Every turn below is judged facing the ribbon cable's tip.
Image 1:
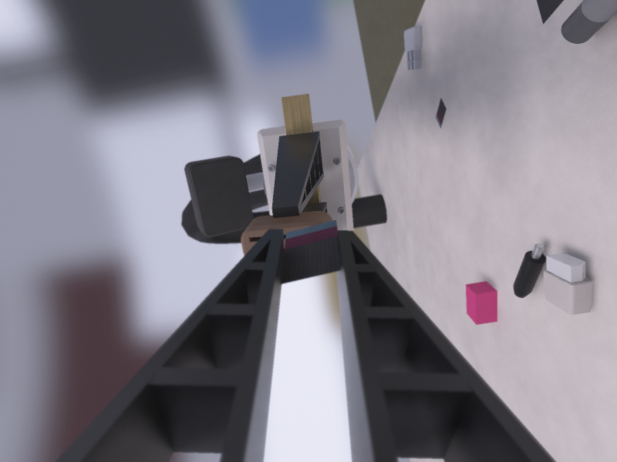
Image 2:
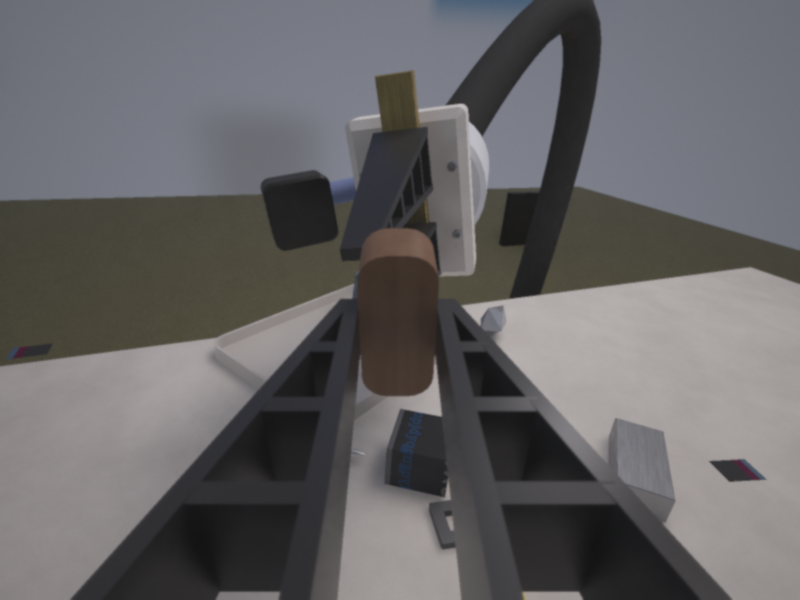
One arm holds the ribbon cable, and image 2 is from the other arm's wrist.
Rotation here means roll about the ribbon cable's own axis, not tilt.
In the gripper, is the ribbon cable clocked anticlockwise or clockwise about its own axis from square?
Clockwise
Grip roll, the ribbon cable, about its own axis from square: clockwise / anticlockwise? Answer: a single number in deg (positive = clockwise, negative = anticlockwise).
18
